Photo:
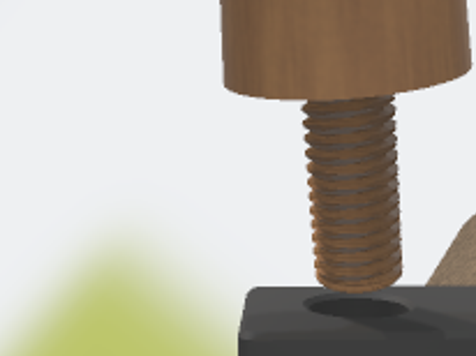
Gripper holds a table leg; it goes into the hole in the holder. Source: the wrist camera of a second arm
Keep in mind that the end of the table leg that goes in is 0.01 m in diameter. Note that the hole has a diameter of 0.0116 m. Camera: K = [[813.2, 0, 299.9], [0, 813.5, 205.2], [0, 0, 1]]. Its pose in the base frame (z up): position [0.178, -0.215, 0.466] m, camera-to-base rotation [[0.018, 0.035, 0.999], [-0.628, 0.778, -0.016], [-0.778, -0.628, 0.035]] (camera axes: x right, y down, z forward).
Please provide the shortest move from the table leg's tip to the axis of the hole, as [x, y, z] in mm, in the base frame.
[1.9, -0.3, 0.1]
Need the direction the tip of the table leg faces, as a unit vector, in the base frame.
[0.37, 0.67, -0.64]
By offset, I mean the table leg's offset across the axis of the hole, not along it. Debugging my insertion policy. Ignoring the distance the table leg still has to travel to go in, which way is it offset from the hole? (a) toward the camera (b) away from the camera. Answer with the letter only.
a
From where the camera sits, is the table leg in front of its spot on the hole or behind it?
in front
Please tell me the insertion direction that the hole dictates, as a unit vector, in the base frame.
[0.14, 0.77, -0.62]
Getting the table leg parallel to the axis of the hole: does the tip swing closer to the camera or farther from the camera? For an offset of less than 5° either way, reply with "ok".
closer
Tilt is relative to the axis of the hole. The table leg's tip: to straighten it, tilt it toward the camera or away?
Toward, by 14°.
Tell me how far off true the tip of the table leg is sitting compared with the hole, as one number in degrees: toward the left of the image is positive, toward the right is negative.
-4°
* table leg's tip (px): (359, 274)
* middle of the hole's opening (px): (358, 304)
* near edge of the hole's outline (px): (358, 316)
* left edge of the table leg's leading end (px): (316, 276)
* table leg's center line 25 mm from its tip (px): (344, 48)
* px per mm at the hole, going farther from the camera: 2.0
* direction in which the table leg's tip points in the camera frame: [0.08, 0.94, 0.34]
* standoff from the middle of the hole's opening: 3.7 mm
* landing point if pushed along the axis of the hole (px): (358, 308)
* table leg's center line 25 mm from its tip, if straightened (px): (360, 45)
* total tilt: 14°
